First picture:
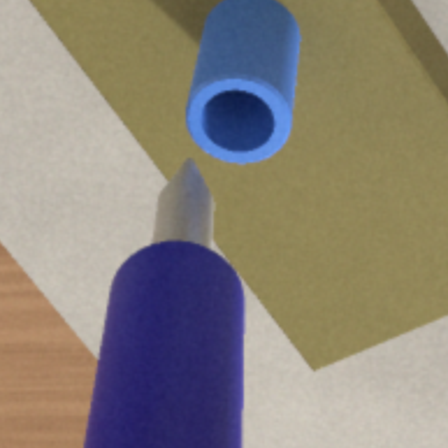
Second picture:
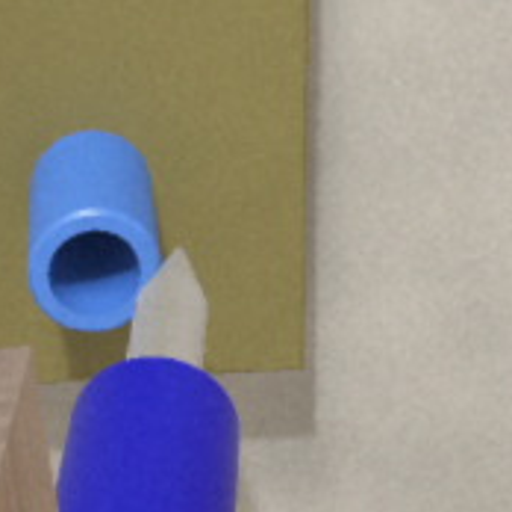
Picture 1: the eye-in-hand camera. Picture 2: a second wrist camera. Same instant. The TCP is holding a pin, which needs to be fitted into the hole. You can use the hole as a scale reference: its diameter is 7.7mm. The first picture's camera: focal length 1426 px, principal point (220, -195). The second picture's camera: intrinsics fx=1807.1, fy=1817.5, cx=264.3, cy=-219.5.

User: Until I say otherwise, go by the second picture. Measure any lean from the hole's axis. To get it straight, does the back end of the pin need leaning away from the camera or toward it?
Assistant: Toward the camera
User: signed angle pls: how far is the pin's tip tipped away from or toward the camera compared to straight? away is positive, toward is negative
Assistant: -3°
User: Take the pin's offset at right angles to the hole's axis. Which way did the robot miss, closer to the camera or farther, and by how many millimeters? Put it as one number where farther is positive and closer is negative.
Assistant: -1 mm
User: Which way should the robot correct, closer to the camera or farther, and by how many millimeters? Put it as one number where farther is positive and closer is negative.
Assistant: +1 mm
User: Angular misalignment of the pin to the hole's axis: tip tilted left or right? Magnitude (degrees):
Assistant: Right, 8°
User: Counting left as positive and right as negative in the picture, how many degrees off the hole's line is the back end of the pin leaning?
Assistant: 8°
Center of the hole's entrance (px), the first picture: (237, 121)
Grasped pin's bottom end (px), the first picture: (189, 161)
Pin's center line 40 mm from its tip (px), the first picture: (165, 422)
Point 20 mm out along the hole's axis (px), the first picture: (216, 251)
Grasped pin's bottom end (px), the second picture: (179, 252)
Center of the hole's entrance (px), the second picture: (94, 273)
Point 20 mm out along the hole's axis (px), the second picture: (100, 404)
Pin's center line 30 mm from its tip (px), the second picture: (147, 485)
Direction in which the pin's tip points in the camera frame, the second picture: [0.03, -0.27, 0.96]
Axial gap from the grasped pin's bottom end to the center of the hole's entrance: 0 mm
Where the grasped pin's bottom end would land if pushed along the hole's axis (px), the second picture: (179, 251)
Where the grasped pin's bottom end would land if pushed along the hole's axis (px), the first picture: (189, 159)
